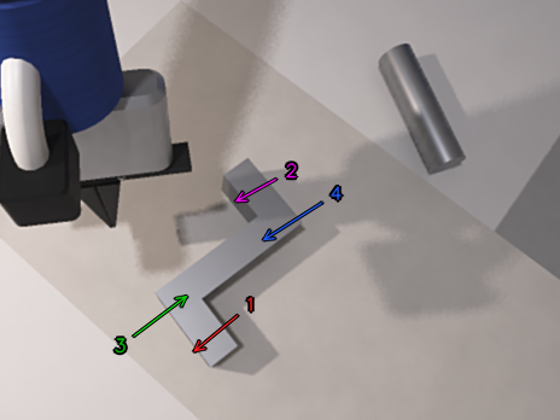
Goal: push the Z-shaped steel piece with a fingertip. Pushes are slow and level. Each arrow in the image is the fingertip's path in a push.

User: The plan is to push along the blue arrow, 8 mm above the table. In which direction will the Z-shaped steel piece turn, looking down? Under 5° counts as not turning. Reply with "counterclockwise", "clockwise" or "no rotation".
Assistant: no rotation

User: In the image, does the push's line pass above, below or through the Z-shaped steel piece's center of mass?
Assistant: Through it

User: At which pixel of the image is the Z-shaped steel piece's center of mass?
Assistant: [228, 261]

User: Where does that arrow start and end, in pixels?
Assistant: From [321, 202] to [264, 239]
